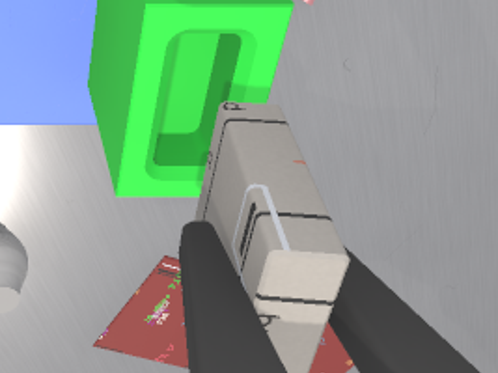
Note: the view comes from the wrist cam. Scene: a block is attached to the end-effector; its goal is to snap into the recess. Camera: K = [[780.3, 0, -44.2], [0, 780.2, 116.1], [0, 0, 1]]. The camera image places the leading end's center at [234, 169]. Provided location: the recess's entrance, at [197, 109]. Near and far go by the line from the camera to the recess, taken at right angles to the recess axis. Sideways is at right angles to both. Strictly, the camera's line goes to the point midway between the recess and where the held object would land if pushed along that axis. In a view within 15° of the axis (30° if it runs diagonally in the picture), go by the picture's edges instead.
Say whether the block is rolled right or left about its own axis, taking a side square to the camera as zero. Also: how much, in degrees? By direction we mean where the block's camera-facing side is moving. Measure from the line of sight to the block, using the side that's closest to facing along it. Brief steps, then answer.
Across its leading end, its midline runs from [207, 167] to [260, 171]
Square to the camera, that would run from [208, 176] to [260, 162]
So it's rolled about 24° right
Answer: right, 24°

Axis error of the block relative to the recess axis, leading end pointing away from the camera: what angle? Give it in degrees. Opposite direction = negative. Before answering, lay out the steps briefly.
If it were straight, the block would be seen about 43° from end-on
It's seen about 38° from end-on
Its back end leans 43 - 38 = 5° toward the camera, so its leading end points away from the camera
Answer: 5

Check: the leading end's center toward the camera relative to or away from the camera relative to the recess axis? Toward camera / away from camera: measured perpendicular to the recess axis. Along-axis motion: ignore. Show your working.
Leading end at [234, 169], recess at [197, 109]
Gap along the axis ≈ 11.7 mm
Pushed straight in, it lands at [215, 129]
Its miss has a component of 25.1 px away from the camera
Scale that way ≈ 4.24 px/mm
Offset = 25.1 / 4.24 = 5.9 mm
Answer: away

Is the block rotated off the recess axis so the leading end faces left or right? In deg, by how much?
right, 4°
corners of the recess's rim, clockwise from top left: [179, 39], [247, 39], [214, 172], [153, 172]
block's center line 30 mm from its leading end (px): [273, 294]
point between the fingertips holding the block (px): [246, 235]
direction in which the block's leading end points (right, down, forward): [0.11, -0.53, 0.84]
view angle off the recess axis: 38°
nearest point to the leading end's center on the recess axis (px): [215, 149]
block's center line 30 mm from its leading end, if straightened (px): [295, 302]
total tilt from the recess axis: 7°
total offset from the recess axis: 6.1 mm
